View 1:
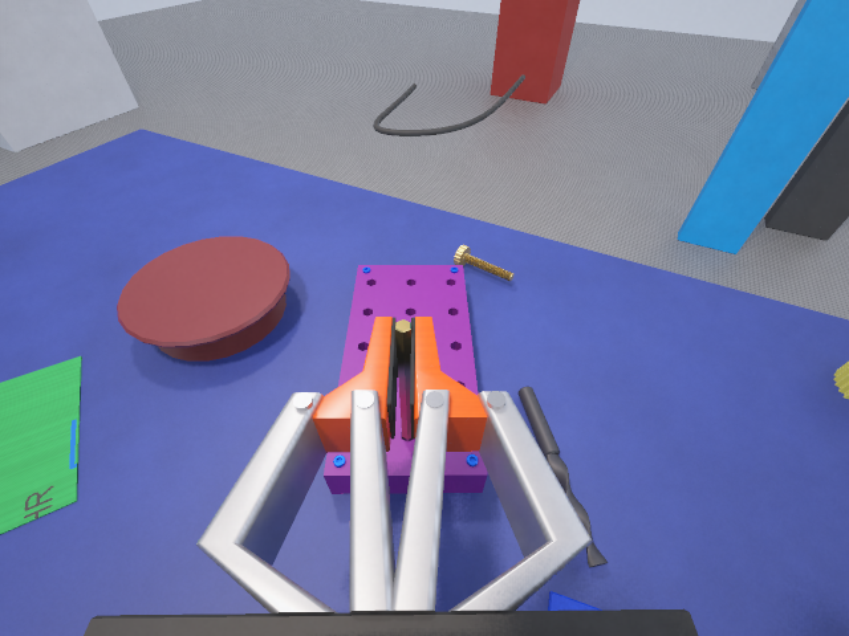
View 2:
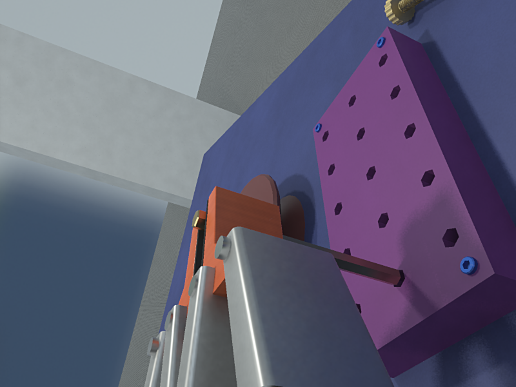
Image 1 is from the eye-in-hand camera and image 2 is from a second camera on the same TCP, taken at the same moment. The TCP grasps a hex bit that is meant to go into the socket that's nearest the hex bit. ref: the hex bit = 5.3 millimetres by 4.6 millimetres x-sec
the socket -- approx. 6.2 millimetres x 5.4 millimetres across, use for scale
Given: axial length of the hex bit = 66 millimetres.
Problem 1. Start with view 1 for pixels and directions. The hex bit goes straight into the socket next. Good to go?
Yes. It's lined up and straight, so slide it straight in.
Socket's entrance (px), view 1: x=407, y=435
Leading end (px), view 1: x=407, y=433
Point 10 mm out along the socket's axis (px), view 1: x=407, y=423
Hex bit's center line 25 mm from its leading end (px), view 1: x=406, y=401
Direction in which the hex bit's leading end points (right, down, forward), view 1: [-0.01, 0.69, 0.73]
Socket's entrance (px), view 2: x=398, y=278
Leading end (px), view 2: x=395, y=277
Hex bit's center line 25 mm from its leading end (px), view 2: x=327, y=257
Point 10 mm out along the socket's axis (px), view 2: x=372, y=270
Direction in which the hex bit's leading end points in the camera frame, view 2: [0.90, 0.30, 0.33]
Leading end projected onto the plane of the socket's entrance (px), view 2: x=398, y=278
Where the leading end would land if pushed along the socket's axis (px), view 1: x=408, y=435
